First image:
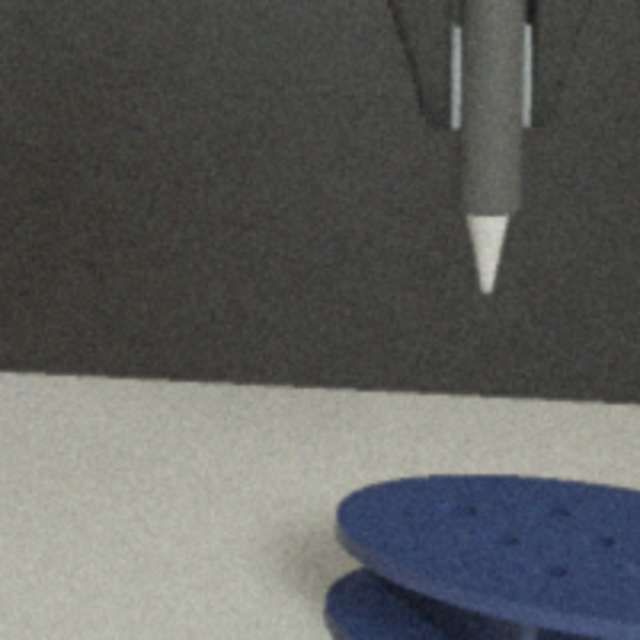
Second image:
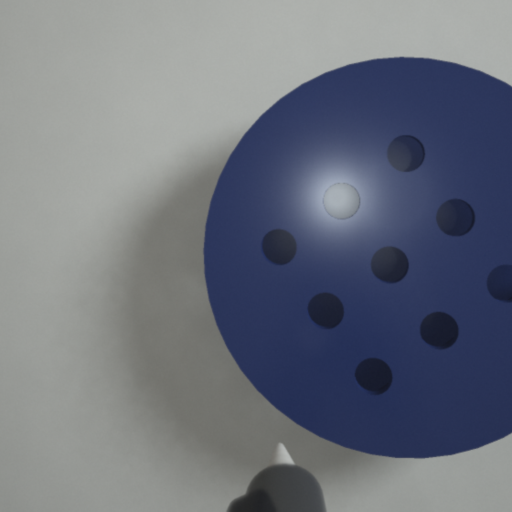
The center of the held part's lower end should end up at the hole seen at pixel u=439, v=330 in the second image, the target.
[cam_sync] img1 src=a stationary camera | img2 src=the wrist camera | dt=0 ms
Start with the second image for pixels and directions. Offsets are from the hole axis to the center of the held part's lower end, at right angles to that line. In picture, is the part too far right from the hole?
No

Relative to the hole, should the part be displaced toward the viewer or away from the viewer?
Toward the viewer

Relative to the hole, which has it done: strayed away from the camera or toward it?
away

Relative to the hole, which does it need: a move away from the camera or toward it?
toward

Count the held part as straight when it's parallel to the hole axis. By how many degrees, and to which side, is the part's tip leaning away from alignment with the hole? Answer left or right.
7.0 degrees, left

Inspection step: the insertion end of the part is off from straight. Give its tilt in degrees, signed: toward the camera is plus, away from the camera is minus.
5.5°

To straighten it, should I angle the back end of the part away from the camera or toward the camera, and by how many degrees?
Toward the camera, 5.5 degrees

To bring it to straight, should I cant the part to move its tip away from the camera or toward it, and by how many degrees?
Tip away from the camera, 5.5°
